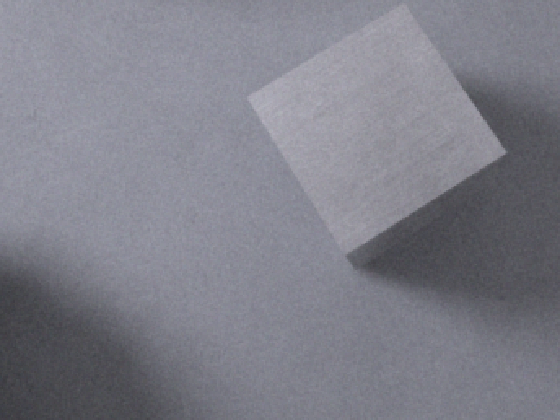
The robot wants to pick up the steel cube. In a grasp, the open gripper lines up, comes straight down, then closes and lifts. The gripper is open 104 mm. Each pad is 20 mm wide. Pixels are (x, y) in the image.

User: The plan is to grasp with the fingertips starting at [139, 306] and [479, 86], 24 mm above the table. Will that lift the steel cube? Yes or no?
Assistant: Yes
